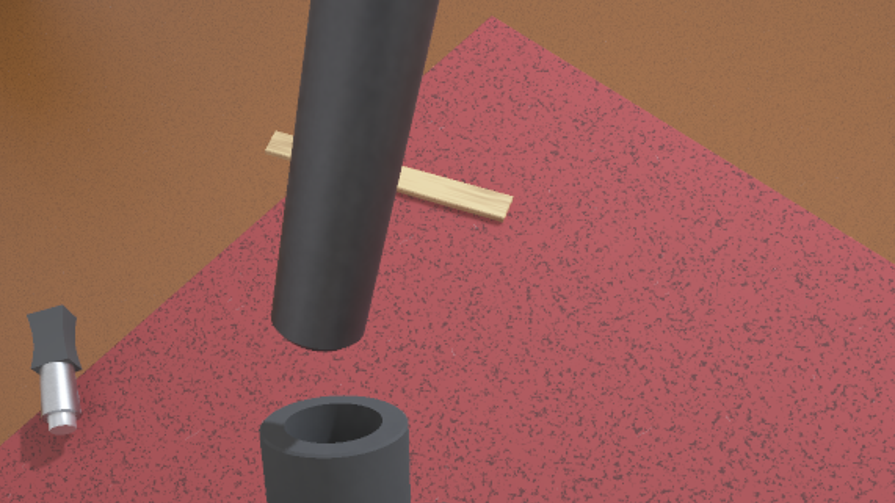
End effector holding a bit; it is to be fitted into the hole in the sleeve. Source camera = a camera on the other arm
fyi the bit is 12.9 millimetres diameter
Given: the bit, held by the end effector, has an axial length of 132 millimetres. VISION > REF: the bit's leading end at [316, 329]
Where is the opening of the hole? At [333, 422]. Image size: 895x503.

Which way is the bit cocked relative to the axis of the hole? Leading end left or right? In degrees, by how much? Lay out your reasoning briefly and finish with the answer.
Leading end at [316, 329]
30 mm back along its center line: [356, 104]
If it were straight, that would be at [298, 92]
The difference has a component of 54.6 px right
At about 8.61 px/mm, that's 54.6 / 8.61 = 6.3 mm
Its rear end leans asin(6.3 / 30) = 12° that way, so its leading end points left
Answer: left, 12 degrees

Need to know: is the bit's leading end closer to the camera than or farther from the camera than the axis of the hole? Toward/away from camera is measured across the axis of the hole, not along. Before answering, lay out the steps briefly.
Leading end at [316, 329], hole at [333, 422]
Gap along the axis ≈ 16.2 mm
Pushed straight in, it lands at [324, 436]
Its miss has a component of 14.0 px closer to the camera
Scale that way ≈ 2.75 px/mm
Offset = 14.0 / 2.75 = 5.1 mm
Answer: closer

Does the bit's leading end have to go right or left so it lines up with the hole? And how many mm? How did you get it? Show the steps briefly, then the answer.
Leading end at [316, 329], hole at [333, 422]
Gap along the axis ≈ 16.2 mm
Pushed straight in, it lands at [324, 436]
Its miss has a component of 9.3 px left
Scale that way ≈ 6.72 px/mm
Offset = 9.3 / 6.72 = 1.4 mm
Answer: right, 1.4 mm

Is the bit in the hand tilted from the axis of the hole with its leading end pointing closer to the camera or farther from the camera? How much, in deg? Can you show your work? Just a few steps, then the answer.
If it were straight, the bit would be seen about 74° from end-on
It's seen about 57° from end-on
Its rear end leans 74 - 57 = 17° closer to the camera, so its leading end points farther from the camera
Answer: farther, 17 degrees

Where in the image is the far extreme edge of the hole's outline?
[331, 403]

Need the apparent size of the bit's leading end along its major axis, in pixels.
75 px

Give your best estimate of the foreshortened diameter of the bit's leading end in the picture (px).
41 px

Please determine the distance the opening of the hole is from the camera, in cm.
10.8 cm
